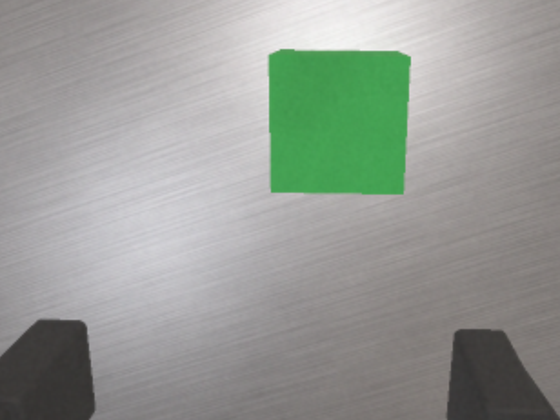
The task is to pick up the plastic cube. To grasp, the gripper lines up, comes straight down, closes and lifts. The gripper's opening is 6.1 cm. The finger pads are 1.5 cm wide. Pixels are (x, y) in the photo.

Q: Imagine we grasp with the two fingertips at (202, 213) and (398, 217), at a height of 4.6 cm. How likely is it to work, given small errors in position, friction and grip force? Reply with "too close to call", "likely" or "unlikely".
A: unlikely
